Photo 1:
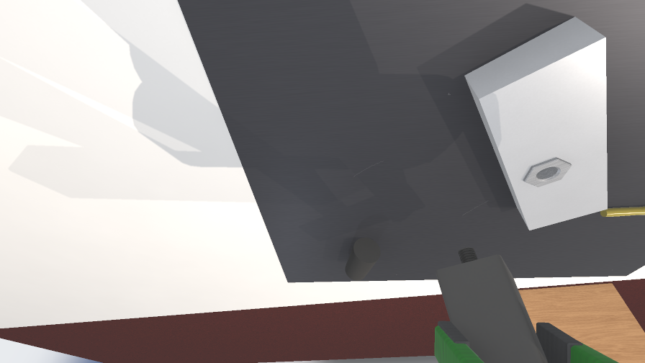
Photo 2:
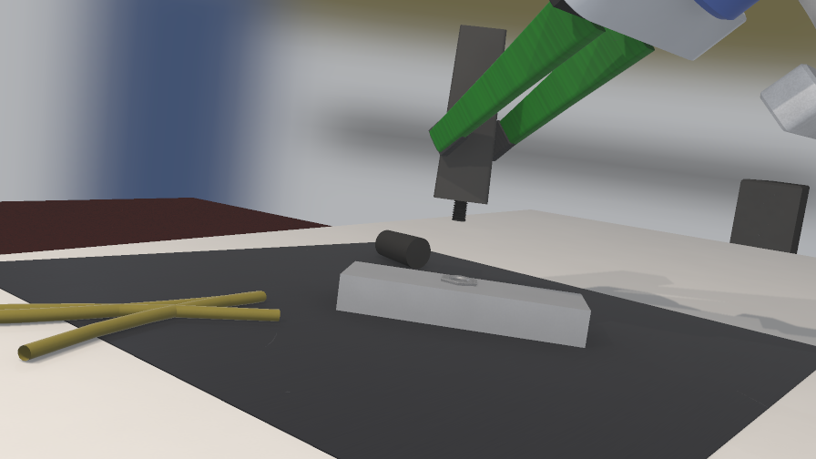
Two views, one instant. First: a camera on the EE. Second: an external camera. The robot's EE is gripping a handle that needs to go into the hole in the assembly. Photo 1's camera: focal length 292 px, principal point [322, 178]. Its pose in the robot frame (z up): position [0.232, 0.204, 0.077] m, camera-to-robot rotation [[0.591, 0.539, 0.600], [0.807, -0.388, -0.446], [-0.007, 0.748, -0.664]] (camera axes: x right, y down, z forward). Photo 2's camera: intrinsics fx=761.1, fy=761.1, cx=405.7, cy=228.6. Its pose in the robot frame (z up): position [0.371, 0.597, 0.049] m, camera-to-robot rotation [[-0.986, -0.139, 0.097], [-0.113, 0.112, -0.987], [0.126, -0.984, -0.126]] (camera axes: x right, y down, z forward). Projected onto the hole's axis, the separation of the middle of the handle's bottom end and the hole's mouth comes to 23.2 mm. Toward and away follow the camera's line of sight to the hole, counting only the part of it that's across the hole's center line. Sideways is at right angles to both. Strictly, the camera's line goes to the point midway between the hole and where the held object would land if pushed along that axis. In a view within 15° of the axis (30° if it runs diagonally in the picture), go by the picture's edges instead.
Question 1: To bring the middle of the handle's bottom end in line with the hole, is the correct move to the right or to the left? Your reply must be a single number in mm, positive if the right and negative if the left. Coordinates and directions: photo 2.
4.5
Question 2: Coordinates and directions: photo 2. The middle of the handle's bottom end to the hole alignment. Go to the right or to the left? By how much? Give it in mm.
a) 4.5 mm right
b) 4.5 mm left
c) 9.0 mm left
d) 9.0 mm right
a
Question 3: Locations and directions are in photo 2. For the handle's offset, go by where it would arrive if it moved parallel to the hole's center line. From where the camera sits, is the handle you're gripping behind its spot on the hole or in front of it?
Behind
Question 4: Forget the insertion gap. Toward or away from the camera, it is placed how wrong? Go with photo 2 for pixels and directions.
Too far away from the camera
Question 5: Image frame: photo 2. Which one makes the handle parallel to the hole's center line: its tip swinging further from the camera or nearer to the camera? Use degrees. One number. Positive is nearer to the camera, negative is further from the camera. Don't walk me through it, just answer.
0
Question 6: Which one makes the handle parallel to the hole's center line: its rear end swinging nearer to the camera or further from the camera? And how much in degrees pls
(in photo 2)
0 degrees
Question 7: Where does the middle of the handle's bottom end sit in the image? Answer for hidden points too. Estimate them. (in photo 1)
[465, 250]
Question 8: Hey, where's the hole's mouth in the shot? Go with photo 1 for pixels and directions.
[547, 174]
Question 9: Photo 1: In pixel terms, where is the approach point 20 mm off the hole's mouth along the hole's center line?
[571, 208]
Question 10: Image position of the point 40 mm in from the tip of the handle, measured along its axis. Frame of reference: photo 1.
[497, 338]
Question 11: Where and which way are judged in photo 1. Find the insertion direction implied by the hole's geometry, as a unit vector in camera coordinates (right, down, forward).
[0.01, -0.75, 0.66]
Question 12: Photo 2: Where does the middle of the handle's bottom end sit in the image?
[458, 220]
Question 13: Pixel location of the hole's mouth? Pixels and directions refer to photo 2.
[459, 278]
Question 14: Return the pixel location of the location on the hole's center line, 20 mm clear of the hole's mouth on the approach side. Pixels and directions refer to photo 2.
[464, 238]
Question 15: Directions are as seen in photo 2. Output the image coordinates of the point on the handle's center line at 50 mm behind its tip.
[470, 128]
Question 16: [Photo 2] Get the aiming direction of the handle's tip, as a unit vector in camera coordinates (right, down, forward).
[-0.12, 0.98, 0.13]
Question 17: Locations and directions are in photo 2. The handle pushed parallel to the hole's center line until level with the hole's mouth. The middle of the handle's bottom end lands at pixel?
[452, 262]
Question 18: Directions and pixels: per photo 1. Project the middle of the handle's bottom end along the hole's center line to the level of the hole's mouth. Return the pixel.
[452, 212]
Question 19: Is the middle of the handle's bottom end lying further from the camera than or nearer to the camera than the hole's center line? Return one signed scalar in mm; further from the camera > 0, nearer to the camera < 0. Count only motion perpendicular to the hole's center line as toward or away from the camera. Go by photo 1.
5.1
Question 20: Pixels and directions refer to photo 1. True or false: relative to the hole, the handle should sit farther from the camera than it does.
False
